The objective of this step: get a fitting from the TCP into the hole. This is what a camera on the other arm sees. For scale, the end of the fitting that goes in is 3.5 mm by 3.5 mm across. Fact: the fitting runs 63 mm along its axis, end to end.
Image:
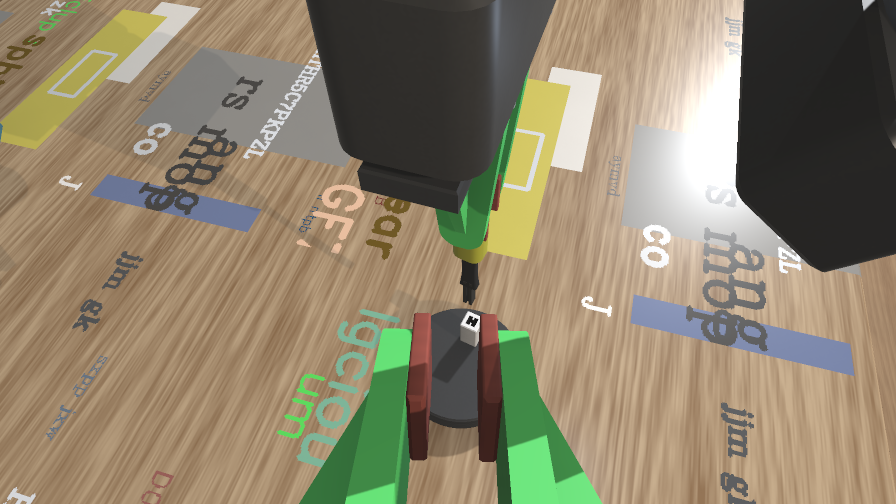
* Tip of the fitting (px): [469, 300]

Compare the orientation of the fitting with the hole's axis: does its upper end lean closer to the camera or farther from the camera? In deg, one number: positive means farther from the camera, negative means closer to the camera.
-1
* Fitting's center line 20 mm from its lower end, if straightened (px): [470, 272]

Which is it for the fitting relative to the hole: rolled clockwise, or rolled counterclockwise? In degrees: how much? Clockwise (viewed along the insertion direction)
Can't tell exactly from this view: somewhere between 4 deg clockwise and 27 deg counterclockwise. A closer look or another angle would help.

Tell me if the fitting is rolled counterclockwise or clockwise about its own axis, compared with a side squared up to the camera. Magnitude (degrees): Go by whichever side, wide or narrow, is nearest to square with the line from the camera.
Unclear from this view: somewhere between 48 deg clockwise and 17 deg clockwise. A closer look or another angle would help.
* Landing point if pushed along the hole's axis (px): [468, 319]
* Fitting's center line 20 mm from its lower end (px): [469, 272]

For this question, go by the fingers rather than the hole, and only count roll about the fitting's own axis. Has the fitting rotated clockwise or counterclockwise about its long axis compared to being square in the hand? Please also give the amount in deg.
Can't tell exactly from this view: probably between 36 deg clockwise and 5 deg clockwise. A closer look or another angle would help.
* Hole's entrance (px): [472, 321]

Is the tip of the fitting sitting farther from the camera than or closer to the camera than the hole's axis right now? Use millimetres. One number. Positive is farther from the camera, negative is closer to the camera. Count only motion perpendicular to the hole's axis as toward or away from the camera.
0.6
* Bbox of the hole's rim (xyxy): [465, 316, 478, 326]

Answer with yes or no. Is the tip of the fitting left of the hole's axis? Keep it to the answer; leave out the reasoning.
Yes

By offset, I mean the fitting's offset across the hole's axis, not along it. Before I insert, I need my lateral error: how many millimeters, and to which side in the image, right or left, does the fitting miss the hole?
1.4 mm, left
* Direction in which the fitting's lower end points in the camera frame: [0.01, 0.57, 0.82]
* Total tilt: 1 deg
